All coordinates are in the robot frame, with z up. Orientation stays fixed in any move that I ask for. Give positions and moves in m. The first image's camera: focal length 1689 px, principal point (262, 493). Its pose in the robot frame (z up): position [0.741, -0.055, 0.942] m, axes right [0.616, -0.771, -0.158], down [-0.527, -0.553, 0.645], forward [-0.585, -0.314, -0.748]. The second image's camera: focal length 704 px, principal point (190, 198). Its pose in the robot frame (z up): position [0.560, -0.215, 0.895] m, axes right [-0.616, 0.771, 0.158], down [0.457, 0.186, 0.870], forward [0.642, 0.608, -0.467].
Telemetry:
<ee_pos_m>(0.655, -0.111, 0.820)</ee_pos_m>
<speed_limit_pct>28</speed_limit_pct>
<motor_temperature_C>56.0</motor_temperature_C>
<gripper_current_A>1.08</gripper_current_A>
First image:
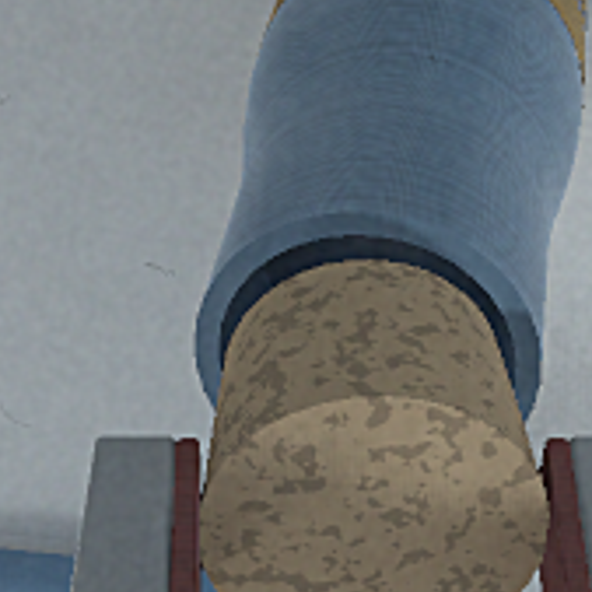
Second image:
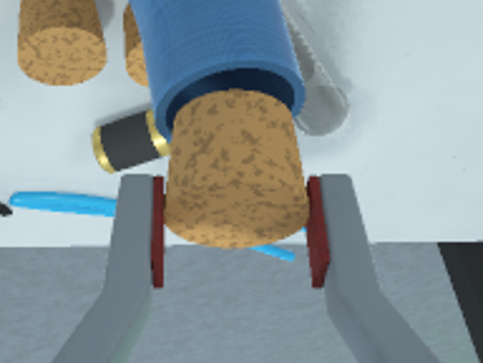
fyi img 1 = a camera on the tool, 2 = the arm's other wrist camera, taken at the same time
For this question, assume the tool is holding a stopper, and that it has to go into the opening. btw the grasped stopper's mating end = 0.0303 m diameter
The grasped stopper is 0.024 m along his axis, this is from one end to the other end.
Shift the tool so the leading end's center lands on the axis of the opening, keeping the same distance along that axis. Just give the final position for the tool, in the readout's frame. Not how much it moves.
(0.654, -0.112, 0.820)

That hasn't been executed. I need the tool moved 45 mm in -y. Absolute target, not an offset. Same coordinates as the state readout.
(0.655, -0.156, 0.820)
